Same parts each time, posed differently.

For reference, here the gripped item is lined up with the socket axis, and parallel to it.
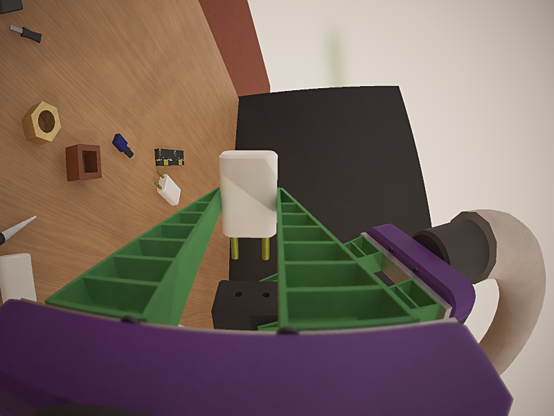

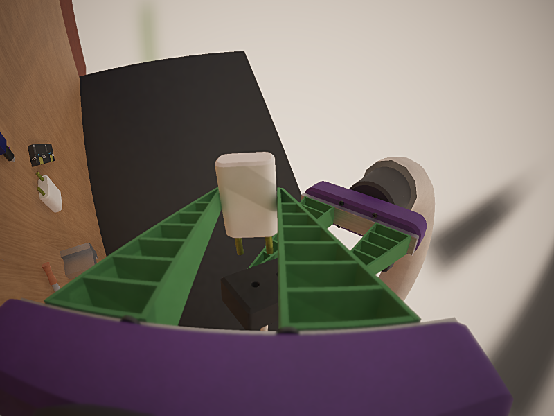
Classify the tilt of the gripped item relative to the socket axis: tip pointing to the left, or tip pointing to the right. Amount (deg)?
right, 6.9 degrees

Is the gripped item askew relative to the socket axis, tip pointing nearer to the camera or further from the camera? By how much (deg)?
further, 5.9 degrees

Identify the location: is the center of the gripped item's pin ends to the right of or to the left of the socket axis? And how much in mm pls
left, 9.1 mm

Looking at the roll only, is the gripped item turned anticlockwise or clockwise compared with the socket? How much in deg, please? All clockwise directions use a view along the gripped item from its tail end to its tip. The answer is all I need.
clockwise, 35.9 degrees

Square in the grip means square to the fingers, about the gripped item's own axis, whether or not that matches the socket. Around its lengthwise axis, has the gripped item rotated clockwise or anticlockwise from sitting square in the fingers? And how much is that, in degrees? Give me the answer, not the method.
clockwise, 0.1 degrees

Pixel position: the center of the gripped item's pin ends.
(255,253)

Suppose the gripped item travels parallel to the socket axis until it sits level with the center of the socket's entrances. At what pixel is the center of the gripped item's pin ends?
(254,265)

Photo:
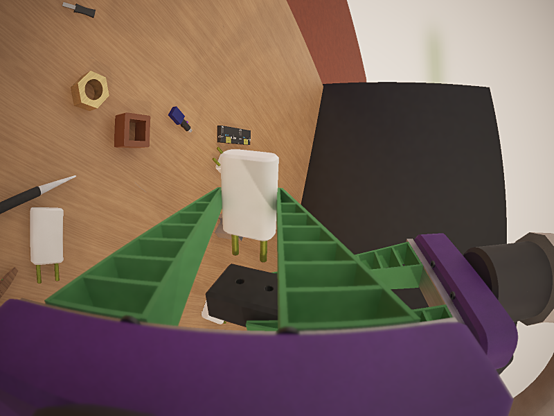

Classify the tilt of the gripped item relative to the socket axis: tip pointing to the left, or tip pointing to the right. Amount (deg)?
left, 0.8 degrees

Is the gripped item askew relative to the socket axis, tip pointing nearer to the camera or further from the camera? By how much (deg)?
0.0 degrees

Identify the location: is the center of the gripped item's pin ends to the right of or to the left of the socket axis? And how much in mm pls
left, 2.7 mm

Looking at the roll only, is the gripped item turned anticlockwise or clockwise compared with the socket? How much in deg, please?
clockwise, 1.0 degrees

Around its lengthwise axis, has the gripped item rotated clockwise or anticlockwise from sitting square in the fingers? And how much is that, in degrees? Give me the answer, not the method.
clockwise, 19.6 degrees

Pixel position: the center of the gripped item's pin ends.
(249,257)

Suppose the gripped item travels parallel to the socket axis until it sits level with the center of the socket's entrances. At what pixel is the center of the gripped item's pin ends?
(249,271)

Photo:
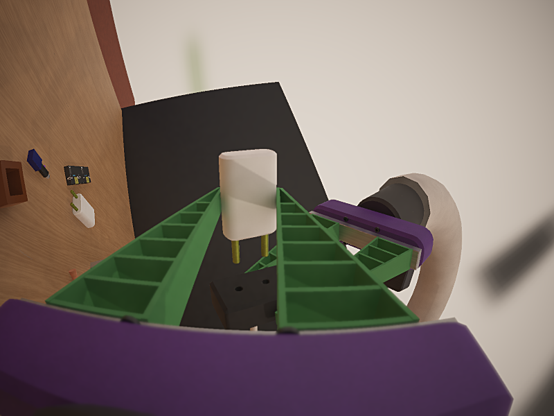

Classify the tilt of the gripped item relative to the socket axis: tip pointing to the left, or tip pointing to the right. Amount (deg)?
left, 0.2 degrees

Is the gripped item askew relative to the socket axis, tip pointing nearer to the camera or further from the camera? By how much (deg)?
further, 0.3 degrees

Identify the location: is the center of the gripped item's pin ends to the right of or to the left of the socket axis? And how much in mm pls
left, 0.3 mm

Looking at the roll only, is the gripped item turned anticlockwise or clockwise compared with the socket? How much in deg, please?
0.0 degrees

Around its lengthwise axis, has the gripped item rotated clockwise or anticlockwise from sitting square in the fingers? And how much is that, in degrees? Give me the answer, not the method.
anticlockwise, 26.6 degrees

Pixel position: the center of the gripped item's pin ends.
(250,259)

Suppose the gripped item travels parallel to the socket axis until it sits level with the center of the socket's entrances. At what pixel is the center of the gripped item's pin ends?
(252,285)
